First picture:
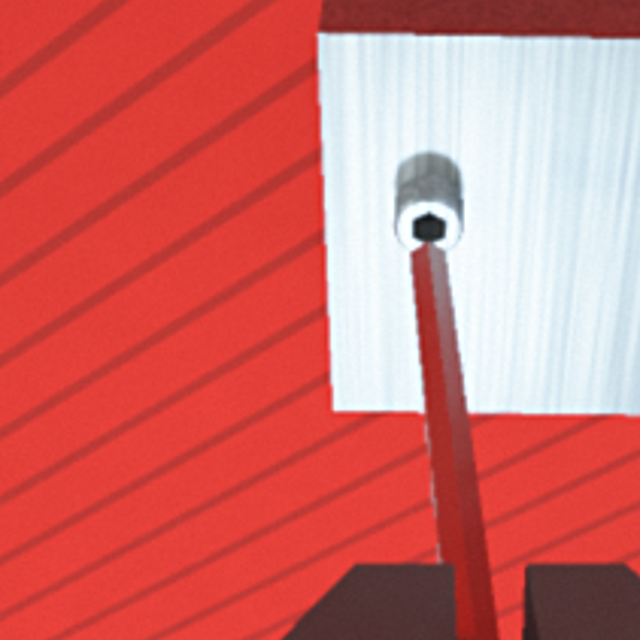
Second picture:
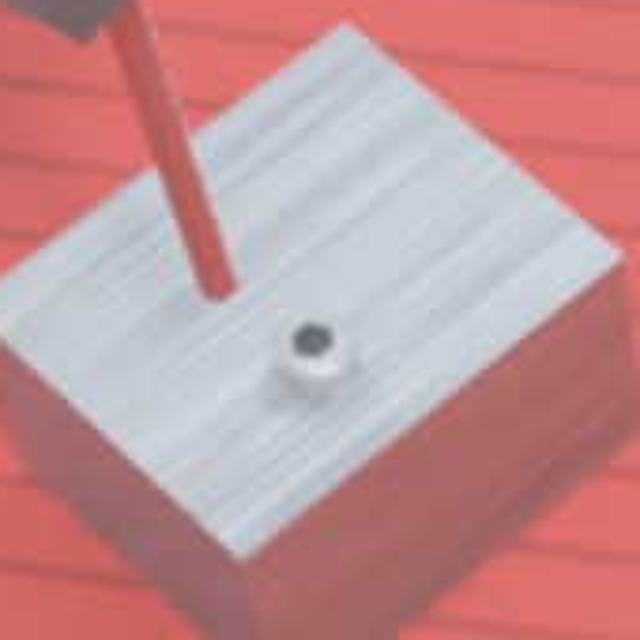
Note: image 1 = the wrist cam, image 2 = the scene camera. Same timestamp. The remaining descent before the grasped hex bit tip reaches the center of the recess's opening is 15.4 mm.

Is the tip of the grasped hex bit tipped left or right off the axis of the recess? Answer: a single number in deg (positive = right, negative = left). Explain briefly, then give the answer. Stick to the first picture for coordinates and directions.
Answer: Tip at (427, 257)
30 mm back along its center line: (457, 508)
If it were straight, that would be at (425, 508)
The difference has a component of 31.4 px right
At about 14.74 px/mm, that's 31.4 / 14.74 = 2.1 mm
Its back end leans asin(2.1 / 30) = 4° that way, so its tip points left
Answer: -4

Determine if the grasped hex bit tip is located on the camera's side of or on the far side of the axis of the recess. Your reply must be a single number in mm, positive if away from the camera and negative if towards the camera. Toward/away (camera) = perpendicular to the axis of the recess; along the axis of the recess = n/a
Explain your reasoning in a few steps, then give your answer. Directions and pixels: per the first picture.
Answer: The first picture: tip at (427, 257), recess at (428, 229)
The second picture: tip at (220, 287), recess at (312, 341)
Let g be the gap along the axis, d the offset away from the first picture's camera, and s the offset to the right in the first picture
s ≈ -0.1 mm
In the first picture it looks 2.4 mm out along the axis: 0.55 g + 0.84 d = 2.4
In the second picture it looks -6.2 mm across the axis (right is positive): 0.87 d - 0.49 s = -6.2
Solving: g = 15.3 mm, d = -7.2 mm
Answer: -7.2

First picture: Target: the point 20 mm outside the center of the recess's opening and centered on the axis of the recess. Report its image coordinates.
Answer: (427, 358)

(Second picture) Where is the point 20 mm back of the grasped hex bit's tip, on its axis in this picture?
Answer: (165, 131)

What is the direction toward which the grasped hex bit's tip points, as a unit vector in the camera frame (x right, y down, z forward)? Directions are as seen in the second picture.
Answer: [0.06, 0.54, 0.84]

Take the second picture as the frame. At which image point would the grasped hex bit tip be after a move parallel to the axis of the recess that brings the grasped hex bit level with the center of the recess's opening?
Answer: (250, 391)

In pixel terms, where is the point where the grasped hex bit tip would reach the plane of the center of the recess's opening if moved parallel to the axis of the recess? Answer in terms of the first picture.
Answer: (428, 163)
